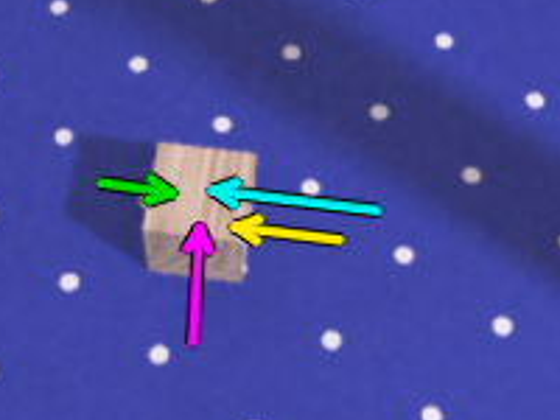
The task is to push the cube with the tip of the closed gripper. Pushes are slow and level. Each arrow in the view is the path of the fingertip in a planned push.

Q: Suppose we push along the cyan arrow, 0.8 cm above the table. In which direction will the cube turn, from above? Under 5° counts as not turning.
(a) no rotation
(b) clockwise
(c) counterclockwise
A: c
